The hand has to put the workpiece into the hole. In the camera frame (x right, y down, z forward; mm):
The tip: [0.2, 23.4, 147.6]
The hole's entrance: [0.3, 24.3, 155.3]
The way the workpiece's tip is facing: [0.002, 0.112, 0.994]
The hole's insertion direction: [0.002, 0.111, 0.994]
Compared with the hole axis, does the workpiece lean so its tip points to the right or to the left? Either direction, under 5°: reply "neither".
neither
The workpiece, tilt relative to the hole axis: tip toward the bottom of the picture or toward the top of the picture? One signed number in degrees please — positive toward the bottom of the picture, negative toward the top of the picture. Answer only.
0
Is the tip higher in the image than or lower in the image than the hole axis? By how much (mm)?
0.0 mm
